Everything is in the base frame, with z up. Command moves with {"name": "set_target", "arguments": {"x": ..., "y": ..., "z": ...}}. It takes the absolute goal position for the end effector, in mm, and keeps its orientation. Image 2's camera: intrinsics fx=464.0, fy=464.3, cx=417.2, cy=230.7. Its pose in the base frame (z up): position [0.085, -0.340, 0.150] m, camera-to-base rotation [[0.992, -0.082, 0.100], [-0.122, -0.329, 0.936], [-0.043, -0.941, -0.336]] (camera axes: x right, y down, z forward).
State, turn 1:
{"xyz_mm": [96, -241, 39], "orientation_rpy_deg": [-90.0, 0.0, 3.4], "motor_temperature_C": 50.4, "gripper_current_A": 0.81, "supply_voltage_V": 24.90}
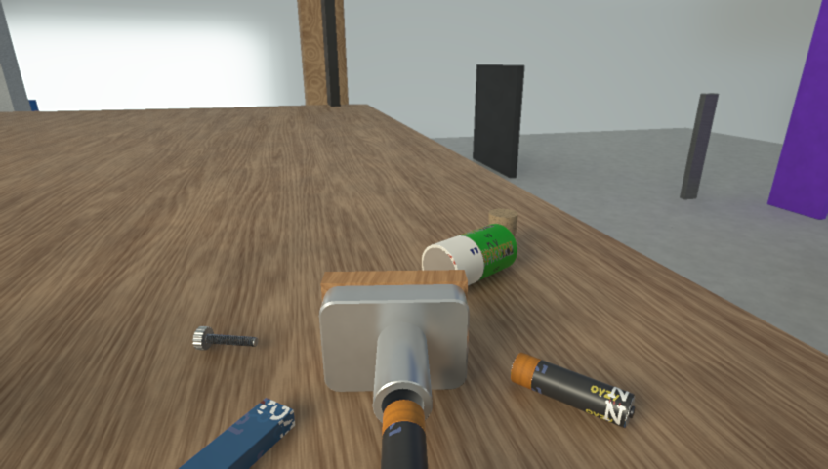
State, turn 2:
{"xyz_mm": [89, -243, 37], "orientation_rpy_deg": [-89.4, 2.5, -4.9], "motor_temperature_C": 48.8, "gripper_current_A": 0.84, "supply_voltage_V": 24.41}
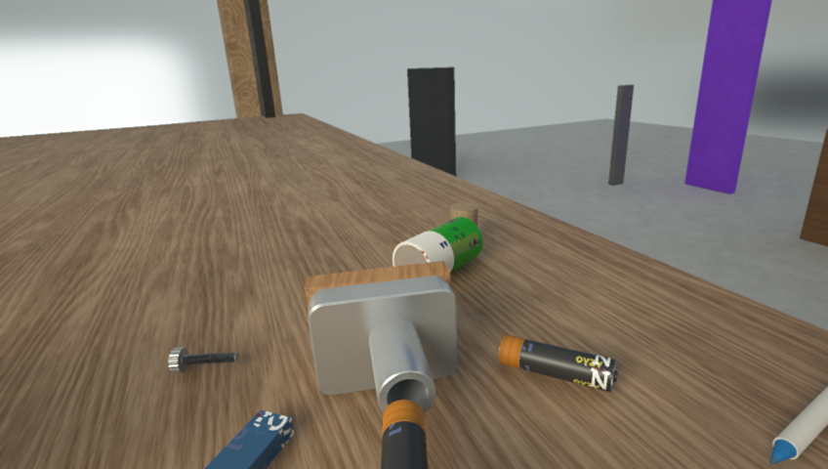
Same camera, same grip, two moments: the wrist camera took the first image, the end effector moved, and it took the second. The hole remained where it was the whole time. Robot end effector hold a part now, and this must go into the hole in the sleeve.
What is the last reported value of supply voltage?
24.41 V
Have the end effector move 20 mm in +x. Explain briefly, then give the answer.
Now at [89, -243, 37]
Move by [20, 0, 0]
x: 89 + 20 = 109
y: -243 + 0 = -243
z: 37 + 0 = 37
So: {"name": "set_target", "arguments": {"x": 109, "y": -243, "z": 37}}
